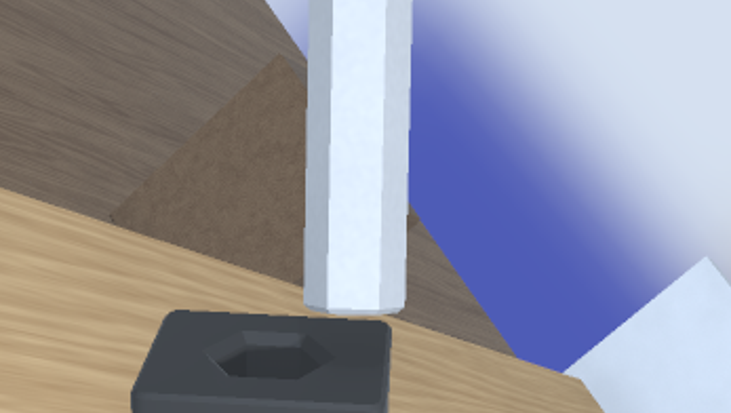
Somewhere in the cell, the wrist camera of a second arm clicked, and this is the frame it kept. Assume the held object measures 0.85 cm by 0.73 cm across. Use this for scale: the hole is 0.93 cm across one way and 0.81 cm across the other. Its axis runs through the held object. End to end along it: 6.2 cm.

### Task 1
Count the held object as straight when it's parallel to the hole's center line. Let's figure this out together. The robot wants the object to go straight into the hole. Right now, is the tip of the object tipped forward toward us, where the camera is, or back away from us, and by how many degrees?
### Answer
Forward toward us, 16 degrees.
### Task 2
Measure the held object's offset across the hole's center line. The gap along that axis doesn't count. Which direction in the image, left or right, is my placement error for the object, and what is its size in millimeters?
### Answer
Right, 7 mm
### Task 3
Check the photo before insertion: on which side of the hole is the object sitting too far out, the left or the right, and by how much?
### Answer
The right, 7 mm
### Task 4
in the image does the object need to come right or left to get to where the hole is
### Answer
left
